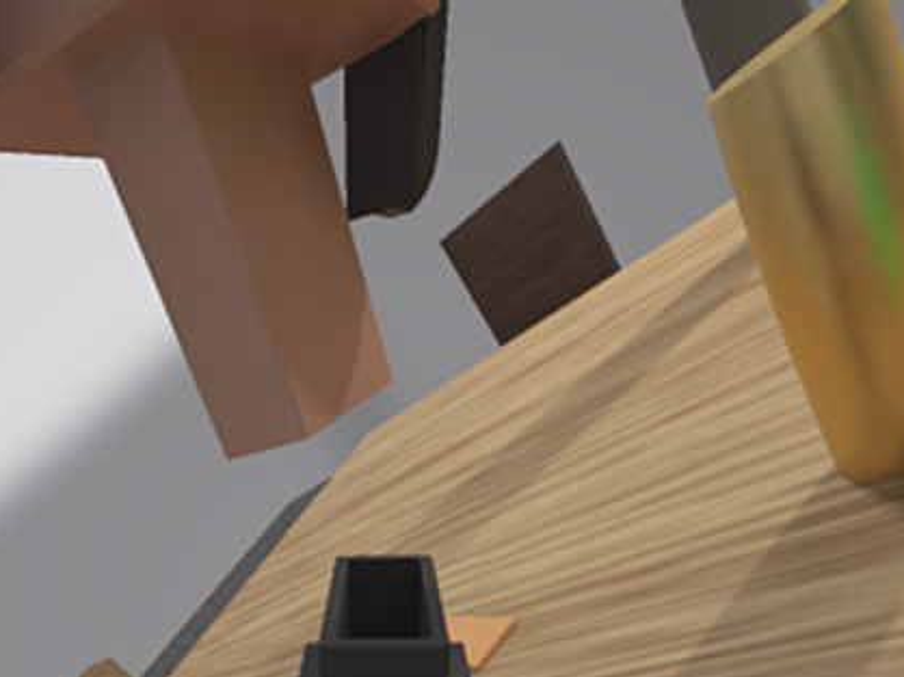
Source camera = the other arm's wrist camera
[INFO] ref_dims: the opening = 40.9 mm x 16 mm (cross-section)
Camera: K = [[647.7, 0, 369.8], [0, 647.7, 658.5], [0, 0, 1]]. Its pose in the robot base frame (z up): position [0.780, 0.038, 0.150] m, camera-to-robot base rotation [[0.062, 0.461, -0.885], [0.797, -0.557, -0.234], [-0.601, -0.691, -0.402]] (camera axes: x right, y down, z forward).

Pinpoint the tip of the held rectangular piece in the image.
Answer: [318, 416]
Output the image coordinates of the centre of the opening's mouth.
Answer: [384, 593]
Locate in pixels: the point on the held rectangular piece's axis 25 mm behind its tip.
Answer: [264, 257]
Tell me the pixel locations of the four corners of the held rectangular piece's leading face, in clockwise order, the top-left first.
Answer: [224, 461], [327, 400], [394, 380], [306, 439]
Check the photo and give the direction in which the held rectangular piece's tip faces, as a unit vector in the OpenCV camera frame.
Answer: [0.30, 0.84, 0.46]
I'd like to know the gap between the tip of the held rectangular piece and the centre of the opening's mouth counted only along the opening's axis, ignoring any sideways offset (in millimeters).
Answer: 31.8
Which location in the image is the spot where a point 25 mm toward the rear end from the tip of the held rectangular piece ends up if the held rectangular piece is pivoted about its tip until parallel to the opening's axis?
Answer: [310, 249]
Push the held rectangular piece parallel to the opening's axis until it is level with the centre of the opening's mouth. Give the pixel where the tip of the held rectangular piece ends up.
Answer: [326, 586]
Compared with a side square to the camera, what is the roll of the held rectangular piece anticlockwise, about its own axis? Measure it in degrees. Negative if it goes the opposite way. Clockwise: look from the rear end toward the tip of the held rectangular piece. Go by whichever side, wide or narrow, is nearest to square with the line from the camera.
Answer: -28
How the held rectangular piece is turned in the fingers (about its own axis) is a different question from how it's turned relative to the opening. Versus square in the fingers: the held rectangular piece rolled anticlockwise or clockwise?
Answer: Anticlockwise
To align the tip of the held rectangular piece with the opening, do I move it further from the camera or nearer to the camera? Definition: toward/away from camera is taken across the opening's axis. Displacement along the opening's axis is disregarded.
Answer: Nearer
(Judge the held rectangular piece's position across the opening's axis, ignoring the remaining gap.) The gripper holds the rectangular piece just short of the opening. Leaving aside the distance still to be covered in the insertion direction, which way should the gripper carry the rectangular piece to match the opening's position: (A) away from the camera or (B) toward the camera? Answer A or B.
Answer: B
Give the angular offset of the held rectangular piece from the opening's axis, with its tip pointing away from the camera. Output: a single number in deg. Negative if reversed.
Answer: 1
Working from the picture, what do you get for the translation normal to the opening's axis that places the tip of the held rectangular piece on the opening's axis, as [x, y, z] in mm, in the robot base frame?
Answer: [4.6, 8.9, -6.5]
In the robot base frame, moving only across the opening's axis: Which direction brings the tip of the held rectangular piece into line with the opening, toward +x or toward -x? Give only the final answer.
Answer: +x
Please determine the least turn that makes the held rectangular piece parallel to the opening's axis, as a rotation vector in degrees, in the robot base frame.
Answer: [-17, 0, 0]
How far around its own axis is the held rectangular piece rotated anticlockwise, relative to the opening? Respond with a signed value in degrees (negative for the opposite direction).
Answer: -21
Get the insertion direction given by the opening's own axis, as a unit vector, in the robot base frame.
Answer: [0.00, -0.59, -0.81]
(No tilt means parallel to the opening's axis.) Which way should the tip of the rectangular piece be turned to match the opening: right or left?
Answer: Left
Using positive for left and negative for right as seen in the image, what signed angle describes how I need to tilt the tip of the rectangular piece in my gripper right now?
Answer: 17°
